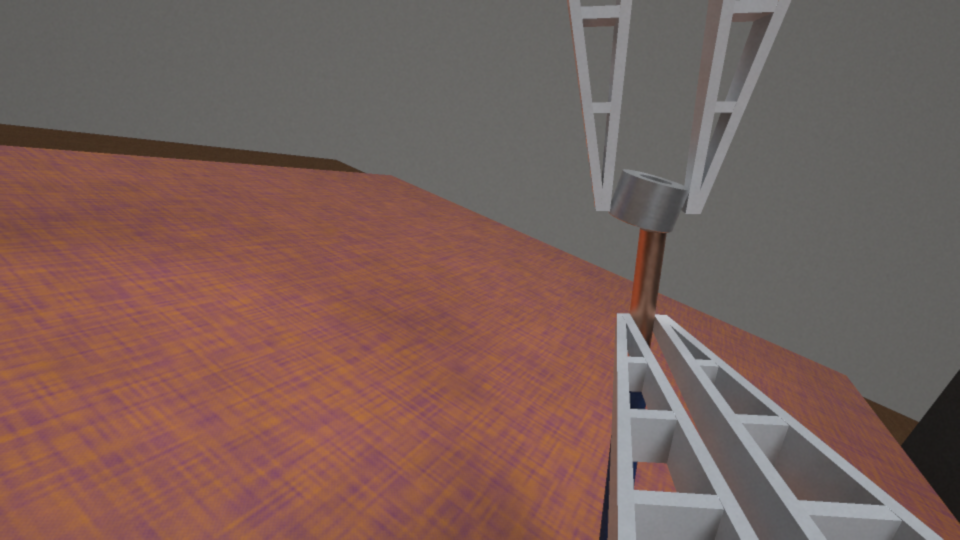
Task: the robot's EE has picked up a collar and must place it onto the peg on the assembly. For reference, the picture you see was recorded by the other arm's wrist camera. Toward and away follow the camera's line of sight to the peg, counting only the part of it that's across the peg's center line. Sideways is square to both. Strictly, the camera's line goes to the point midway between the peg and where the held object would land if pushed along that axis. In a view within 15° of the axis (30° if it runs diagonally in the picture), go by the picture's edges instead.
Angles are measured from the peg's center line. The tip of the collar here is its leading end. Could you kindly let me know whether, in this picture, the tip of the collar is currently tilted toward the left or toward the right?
The tip is tilted toward the left.

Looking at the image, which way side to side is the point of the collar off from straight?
Left
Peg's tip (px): (653,229)
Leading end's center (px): (639,220)
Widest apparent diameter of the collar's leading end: 67 px
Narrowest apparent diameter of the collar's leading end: 12 px
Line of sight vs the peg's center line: 76.5 degrees
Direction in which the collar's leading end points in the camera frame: [-0.23, 0.89, 0.38]
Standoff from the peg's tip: 2.5 mm
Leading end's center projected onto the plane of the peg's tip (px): (638,228)
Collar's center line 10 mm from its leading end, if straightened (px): (643,188)
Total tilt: 14.1 degrees
